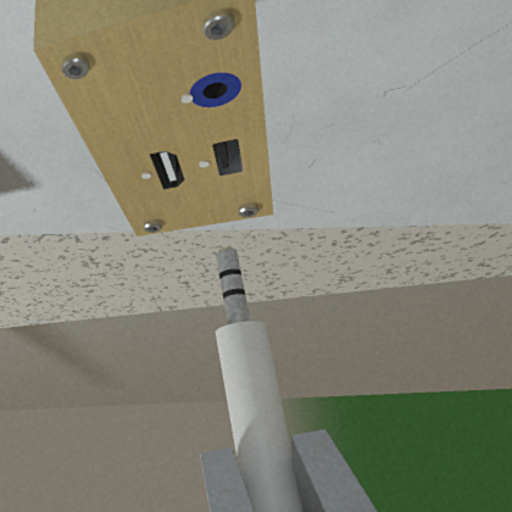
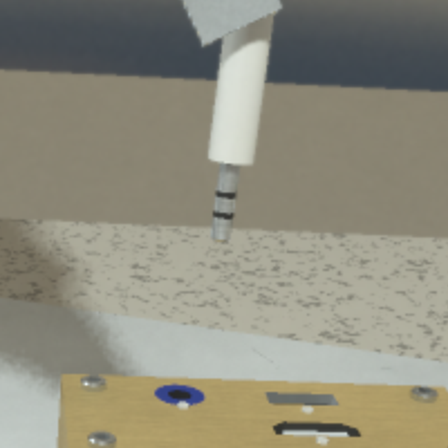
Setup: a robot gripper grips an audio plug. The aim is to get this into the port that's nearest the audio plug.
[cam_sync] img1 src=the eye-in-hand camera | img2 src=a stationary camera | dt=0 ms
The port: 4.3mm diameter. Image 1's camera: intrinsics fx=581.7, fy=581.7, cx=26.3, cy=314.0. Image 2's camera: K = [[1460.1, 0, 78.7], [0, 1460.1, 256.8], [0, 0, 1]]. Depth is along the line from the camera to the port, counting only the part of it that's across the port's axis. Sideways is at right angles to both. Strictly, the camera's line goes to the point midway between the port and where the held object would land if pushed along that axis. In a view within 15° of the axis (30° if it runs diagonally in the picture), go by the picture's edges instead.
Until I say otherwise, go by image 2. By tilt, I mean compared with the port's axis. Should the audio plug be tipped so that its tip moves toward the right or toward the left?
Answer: Its tip should move toward the right.
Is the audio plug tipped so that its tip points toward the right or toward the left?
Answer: Its tip points toward the left.
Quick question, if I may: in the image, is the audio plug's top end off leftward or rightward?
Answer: It is off 2.3° rightward.
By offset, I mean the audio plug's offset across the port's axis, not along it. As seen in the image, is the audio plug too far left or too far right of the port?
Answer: Too far right
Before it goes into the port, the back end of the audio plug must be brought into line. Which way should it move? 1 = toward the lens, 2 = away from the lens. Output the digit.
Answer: 1
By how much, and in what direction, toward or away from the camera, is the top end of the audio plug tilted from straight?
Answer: 5.0° away from the camera
